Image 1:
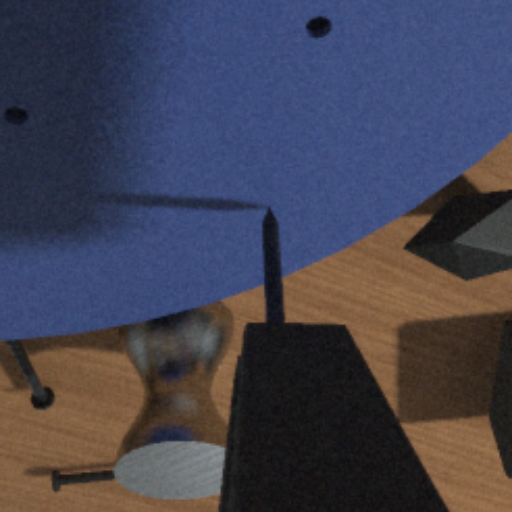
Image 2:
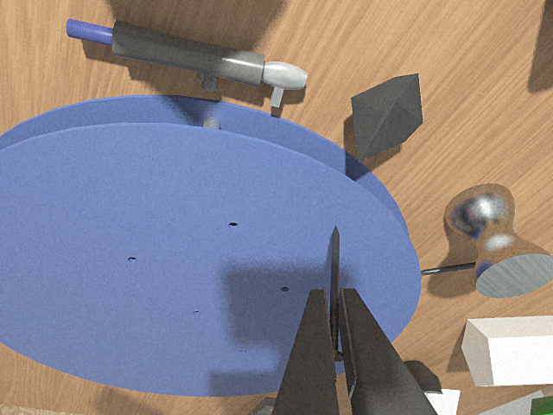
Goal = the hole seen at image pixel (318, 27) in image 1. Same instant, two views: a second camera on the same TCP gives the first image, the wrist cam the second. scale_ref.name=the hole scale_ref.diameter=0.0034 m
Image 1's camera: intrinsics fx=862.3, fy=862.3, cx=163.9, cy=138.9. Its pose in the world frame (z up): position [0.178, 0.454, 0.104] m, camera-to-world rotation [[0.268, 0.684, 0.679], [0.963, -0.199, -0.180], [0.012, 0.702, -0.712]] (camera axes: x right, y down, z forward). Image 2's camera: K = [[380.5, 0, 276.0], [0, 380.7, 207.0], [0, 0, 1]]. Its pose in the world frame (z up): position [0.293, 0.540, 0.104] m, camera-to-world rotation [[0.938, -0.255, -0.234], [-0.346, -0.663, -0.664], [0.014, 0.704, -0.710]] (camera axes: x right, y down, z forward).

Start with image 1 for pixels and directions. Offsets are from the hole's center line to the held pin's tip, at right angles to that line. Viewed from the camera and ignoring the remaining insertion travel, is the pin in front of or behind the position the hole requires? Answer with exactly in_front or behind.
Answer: behind
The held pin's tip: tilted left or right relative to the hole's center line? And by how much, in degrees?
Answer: Right, 2°
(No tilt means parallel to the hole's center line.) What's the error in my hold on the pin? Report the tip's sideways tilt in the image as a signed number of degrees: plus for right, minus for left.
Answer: 2°
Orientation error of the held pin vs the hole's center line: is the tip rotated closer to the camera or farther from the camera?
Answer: Farther
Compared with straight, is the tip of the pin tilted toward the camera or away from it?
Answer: The tip is tilted 9° away from the camera.
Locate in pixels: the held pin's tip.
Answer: x=269, y=208
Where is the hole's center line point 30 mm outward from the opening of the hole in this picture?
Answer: x=359, y=206
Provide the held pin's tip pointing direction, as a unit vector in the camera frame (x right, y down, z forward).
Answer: [0.06, -0.60, 0.80]
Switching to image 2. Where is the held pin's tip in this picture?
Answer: x=335, y=225
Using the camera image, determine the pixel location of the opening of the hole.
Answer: x=233, y=225
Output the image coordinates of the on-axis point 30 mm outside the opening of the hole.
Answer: x=226, y=304
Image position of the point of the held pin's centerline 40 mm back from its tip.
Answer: x=333, y=341
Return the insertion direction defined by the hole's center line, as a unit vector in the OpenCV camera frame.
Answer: [-0.01, -0.70, 0.71]
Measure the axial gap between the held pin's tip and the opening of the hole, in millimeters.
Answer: 0.2 mm
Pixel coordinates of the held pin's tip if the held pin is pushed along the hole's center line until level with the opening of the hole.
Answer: x=335, y=225
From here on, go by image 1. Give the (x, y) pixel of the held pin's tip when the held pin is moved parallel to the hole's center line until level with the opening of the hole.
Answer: x=269, y=207
